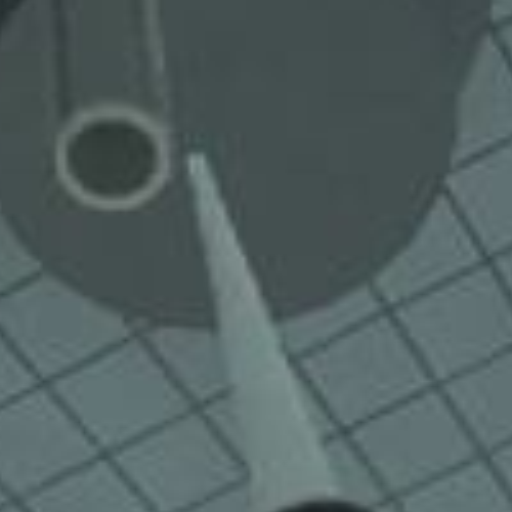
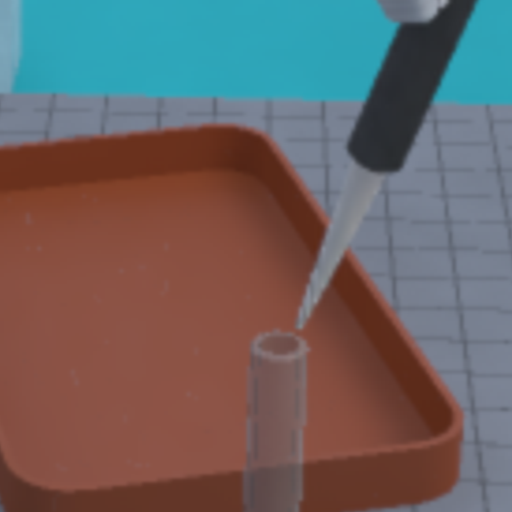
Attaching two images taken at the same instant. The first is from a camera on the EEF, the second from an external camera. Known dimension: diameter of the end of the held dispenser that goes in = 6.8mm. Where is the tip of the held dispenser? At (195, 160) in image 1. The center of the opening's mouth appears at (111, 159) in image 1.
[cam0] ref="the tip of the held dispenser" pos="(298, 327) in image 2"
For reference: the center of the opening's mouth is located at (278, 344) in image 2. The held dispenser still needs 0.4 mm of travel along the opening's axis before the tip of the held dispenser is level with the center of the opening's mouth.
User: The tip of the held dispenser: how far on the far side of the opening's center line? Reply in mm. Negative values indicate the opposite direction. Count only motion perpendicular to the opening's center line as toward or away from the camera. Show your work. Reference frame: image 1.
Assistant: Image 1: leading end at (195, 160), opening at (111, 159)
Image 2: leading end at (298, 327), opening at (278, 344)
Let g be the gap along the axis, d the offset away from image 1's camera, and s the offset to the right in image 1
s ≈ 6.8 mm
In image 1 it looks 0.5 mm out along the axis: 0.56 g + 0.83 d - 0.03 s = 0.5
In image 2 it looks 3.3 mm out along the axis: 0.86 g - 0.21 d + 0.46 s = 3.3
Solving: g = 0.3 mm, d = 0.6 mm
Answer: +0.6
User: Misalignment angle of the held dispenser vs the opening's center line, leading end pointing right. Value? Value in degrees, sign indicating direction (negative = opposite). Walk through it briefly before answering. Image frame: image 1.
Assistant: Leading end at (195, 160)
30 mm back along its center line: (286, 464)
If it were straight, that would be at (227, 395)
The difference has a component of 54.5 px right
At about 13.17 px/mm, that's 54.5 / 13.17 = 4.1 mm
Its rear end leans asin(4.1 / 30) = 8° that way, so its leading end points left
Answer: -8
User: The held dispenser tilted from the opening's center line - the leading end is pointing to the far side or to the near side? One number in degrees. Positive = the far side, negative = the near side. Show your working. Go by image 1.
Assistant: Leading end at (195, 160)
30 mm back along its center line: (286, 464)
If it were straight, that would be at (227, 395)
The difference has a component of 87.8 px to the far side
At about 10.23 px/mm, that's 87.8 / 10.23 = 8.6 mm
Its rear end leans asin(8.6 / 30) = 17° that way, so its leading end points to the near side
Answer: -17
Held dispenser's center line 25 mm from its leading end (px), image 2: (348, 213)
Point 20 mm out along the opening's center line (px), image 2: (283, 247)
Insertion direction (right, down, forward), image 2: [0.02, 0.88, 0.48]
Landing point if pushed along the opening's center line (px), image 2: (298, 329)
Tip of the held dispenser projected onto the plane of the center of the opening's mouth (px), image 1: (195, 157)
